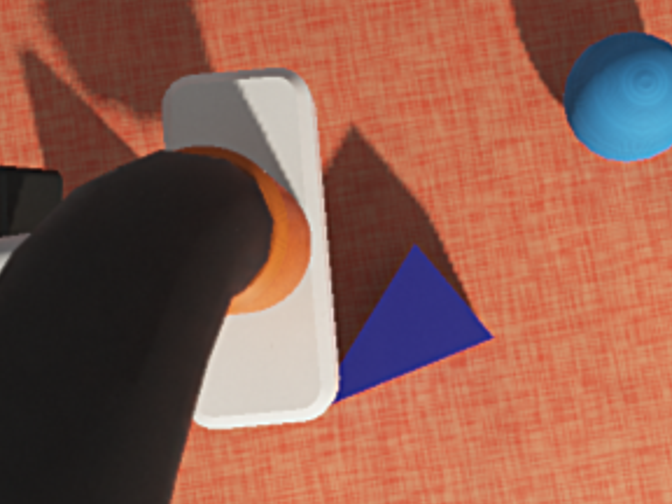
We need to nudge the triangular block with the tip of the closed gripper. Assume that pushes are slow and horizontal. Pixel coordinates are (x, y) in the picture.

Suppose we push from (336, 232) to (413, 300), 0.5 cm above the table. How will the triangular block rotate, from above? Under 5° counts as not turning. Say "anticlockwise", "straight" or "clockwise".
clockwise
